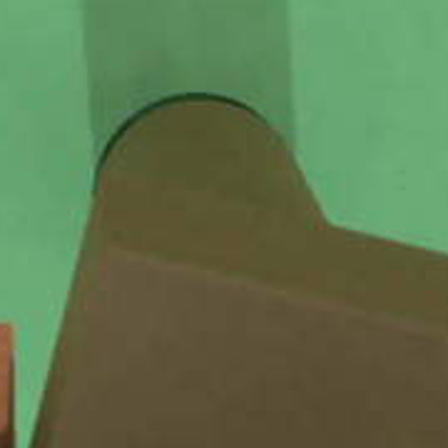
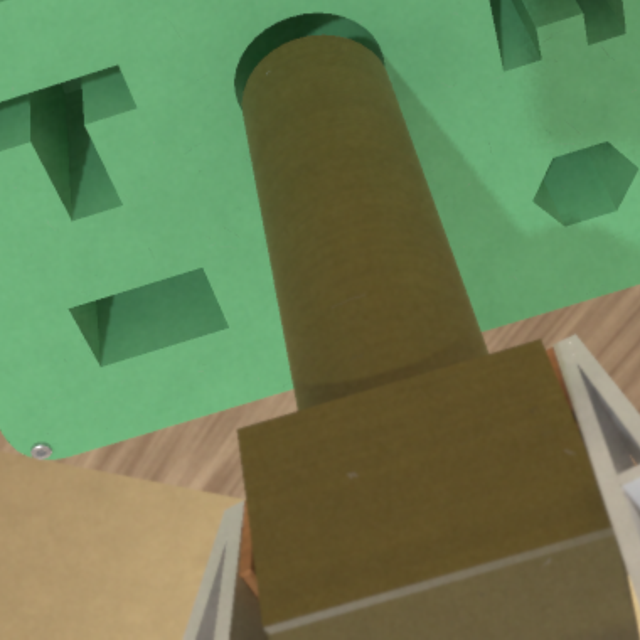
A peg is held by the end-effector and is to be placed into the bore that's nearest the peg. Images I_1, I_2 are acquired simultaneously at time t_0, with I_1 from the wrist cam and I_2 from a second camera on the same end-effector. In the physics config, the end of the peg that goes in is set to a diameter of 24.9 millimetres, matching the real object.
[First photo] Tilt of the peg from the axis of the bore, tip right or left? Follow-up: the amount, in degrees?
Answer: 0.9 degrees right
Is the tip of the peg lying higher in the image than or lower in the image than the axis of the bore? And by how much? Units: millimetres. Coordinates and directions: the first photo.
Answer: 0.1 mm higher
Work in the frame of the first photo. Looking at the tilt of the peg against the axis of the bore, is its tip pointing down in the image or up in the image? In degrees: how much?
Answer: 4.8 degrees up
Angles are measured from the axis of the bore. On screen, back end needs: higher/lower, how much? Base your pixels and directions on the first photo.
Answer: Higher, 4.8°
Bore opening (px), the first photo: x=196, y=196
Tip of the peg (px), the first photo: x=199, y=202
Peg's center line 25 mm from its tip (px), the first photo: x=212, y=251
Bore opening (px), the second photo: x=310, y=78
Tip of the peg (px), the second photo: x=317, y=102
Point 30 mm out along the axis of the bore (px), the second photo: x=342, y=191
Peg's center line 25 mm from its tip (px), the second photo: x=340, y=188
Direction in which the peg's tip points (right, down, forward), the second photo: [-0.14, -0.60, 0.79]
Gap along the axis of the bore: 6.8 mm
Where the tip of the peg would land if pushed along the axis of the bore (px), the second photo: x=310, y=78
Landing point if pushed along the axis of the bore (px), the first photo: x=196, y=195
